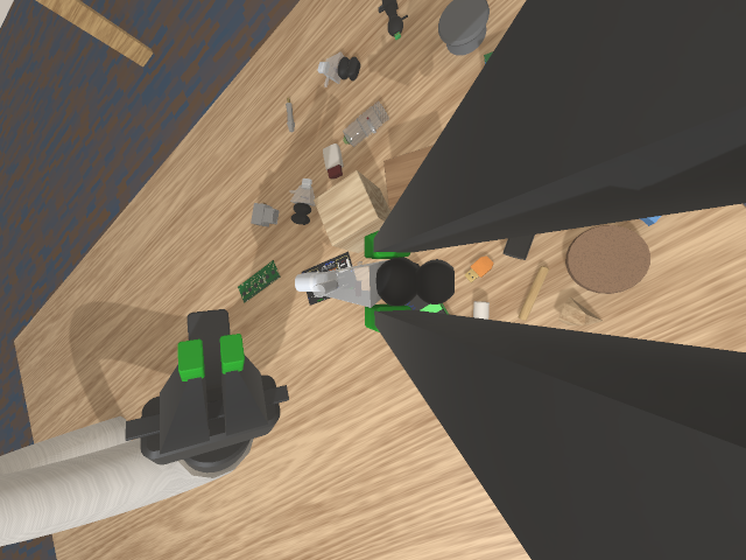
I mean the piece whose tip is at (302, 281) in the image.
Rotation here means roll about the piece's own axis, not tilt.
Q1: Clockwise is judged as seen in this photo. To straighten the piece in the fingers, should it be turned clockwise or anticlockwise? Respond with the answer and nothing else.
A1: Clockwise

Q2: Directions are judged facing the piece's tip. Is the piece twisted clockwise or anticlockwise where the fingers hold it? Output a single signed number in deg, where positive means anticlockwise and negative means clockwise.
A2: -7
